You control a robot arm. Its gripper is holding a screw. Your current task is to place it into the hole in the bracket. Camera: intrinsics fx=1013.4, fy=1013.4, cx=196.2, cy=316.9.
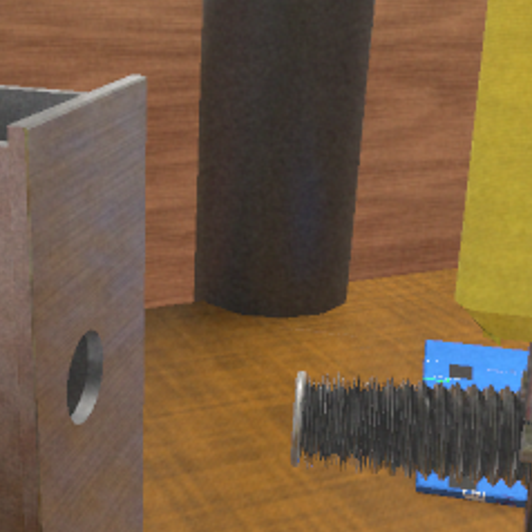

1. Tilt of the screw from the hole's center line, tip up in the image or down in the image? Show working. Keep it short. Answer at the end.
Tip at [294, 418]
30 mm back along its center line: [487, 434]
If it were straight, that would be at [488, 450]
The difference has a component of 14.7 px up in the image
At about 6.55 px/mm, that's 14.7 / 6.55 = 2.2 mm
Its tail end leans asin(2.2 / 30) = 4° that way, so its tip points down in the image
Answer: Down
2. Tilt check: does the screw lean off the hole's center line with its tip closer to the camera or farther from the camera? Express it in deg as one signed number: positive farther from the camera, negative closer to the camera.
-8
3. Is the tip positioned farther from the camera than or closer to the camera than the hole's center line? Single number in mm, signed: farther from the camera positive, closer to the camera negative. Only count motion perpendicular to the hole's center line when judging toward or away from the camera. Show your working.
Tip at [294, 418], hole at [85, 376]
Gap along the axis ≈ 38.2 mm
Pushed straight in, it lands at [71, 382]
Its miss has a component of 13.0 px closer to the camera
Scale that way ≈ 2.1 px/mm
Offset = 13.0 / 2.1 = 6.2 mm
Answer: -6.2
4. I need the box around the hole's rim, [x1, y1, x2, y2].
[66, 329, 103, 423]
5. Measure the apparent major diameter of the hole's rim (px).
95
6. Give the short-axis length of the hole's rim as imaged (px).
33
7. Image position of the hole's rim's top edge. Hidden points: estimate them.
[93, 330]
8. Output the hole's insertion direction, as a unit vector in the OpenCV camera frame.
[-0.96, -0.13, 0.26]
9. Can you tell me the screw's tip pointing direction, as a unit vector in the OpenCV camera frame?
[-0.99, -0.07, 0.12]
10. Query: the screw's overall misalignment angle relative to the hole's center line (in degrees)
9
